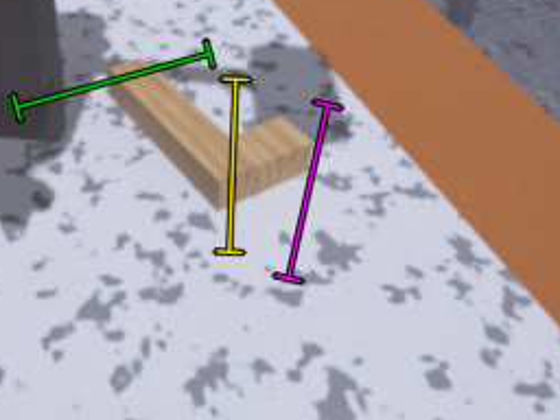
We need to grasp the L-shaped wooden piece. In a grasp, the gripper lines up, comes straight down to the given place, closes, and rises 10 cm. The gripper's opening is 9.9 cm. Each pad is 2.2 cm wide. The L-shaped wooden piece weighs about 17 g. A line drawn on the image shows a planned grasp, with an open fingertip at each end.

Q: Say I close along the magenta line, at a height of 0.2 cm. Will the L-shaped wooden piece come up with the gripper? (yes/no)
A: no
